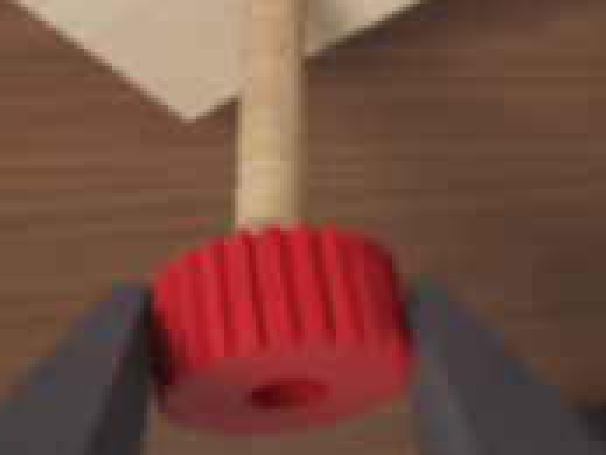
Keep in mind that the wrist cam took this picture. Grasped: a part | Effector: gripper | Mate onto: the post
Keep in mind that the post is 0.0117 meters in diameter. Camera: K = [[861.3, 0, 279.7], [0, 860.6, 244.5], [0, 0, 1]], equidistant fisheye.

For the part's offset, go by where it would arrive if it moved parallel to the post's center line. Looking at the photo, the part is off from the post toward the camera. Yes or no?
Yes
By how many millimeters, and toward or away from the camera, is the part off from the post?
3.6 mm toward the camera.
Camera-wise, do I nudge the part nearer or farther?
farther
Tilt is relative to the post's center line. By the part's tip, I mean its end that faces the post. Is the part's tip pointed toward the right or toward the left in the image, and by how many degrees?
Toward the left, 8°
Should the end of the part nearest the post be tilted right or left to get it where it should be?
right
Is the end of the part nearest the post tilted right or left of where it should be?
left
